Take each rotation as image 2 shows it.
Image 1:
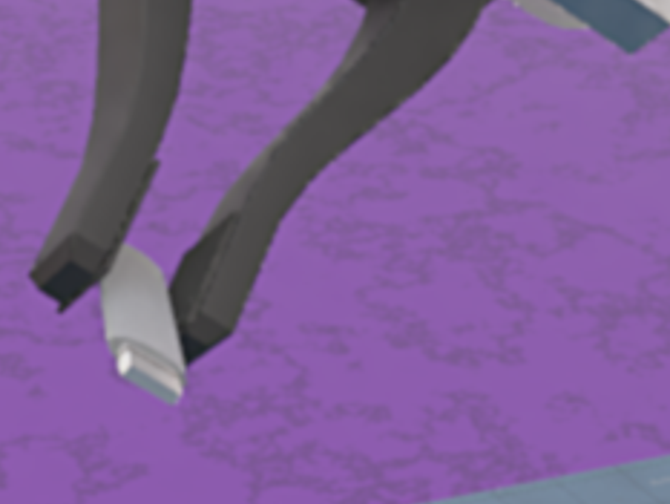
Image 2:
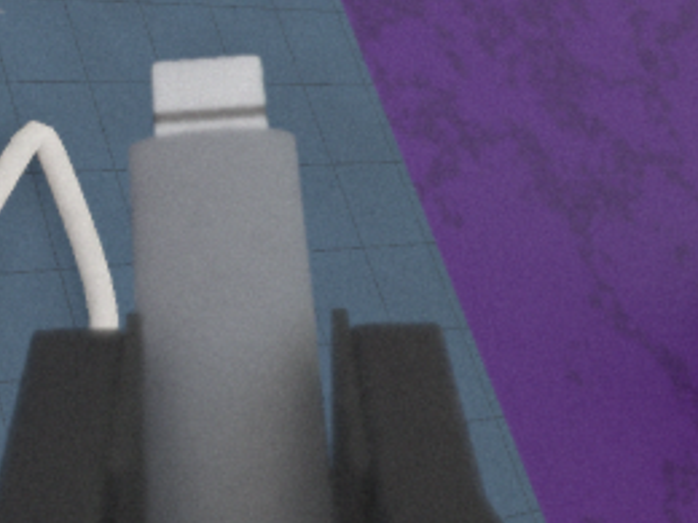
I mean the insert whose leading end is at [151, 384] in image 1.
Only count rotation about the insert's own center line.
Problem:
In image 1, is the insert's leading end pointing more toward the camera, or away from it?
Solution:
toward
